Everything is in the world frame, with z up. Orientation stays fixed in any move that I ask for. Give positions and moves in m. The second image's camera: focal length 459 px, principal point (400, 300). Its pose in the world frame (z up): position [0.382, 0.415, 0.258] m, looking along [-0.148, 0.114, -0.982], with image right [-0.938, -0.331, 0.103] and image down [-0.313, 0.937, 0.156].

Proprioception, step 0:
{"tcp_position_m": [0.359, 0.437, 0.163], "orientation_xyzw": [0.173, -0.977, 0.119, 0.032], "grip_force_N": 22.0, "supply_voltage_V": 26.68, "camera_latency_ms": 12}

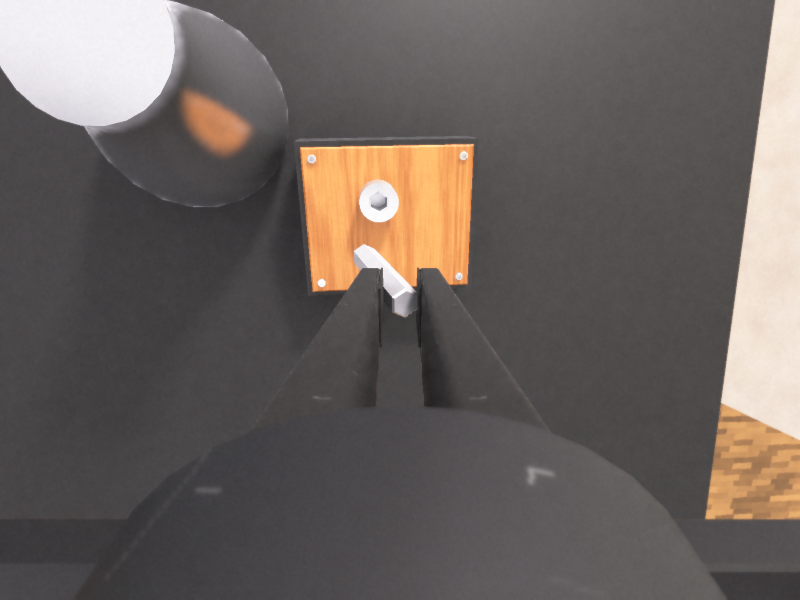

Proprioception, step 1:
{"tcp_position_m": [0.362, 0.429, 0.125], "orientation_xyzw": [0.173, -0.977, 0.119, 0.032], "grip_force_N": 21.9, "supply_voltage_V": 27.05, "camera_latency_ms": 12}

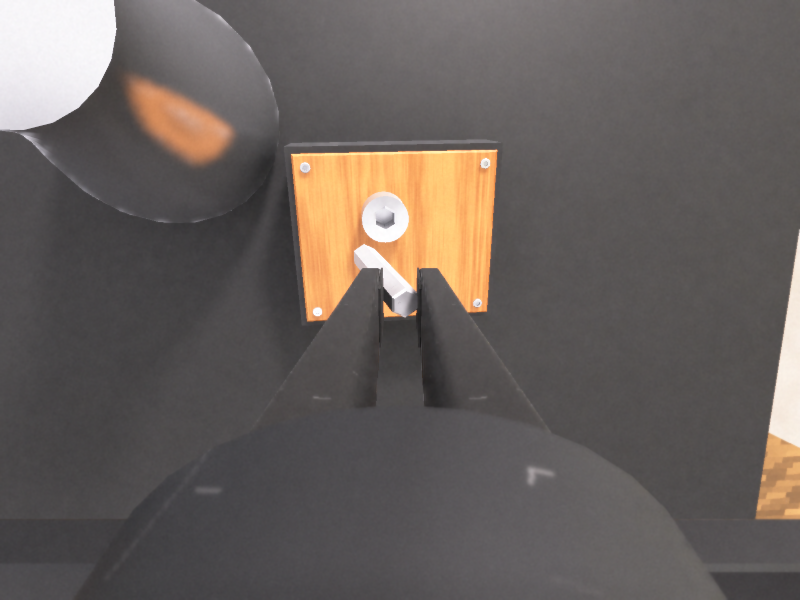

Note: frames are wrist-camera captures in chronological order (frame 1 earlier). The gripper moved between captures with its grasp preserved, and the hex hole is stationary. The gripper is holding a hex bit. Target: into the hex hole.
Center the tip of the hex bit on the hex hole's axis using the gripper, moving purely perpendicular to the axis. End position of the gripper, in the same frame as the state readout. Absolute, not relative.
[0.355, 0.419, 0.127]
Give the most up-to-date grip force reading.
21.9 N
